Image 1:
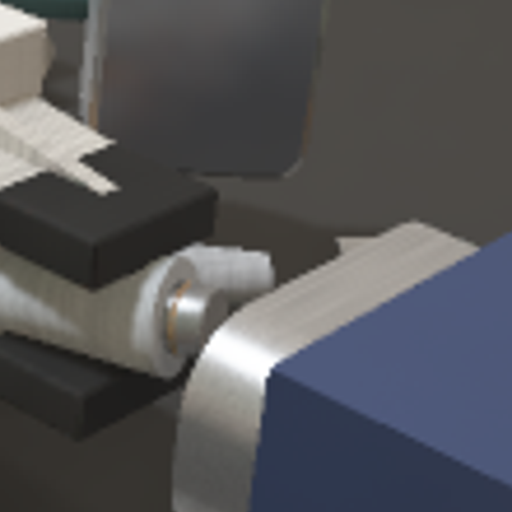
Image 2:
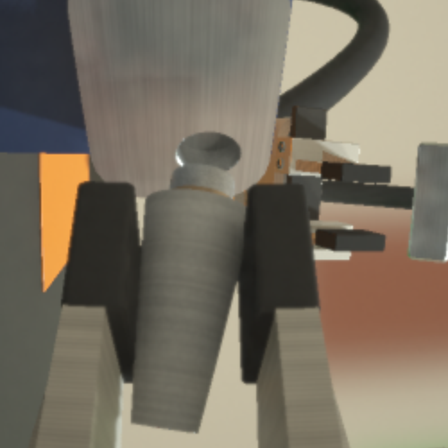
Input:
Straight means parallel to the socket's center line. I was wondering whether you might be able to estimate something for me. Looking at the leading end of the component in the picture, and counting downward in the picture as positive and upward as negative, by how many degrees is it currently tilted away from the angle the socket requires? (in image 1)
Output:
-15°

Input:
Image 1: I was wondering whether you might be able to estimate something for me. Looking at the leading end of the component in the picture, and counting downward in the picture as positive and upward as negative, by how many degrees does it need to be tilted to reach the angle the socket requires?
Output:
+15°

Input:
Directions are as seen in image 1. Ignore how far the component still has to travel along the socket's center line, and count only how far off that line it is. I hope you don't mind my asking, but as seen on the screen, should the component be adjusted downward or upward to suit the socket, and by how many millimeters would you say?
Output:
Downward, 3.9 mm

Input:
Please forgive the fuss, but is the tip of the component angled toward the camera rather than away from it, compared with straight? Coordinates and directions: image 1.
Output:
No

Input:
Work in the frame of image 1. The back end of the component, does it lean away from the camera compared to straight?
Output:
No

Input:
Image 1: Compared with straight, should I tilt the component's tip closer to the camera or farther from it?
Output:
Closer to the camera.

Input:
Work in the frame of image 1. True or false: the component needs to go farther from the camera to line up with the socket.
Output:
False

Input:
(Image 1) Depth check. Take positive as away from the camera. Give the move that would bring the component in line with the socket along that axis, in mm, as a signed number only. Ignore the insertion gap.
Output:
-7.7

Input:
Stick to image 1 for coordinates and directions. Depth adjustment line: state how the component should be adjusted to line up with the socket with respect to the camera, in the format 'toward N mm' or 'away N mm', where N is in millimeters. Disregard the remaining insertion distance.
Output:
toward 7.7 mm
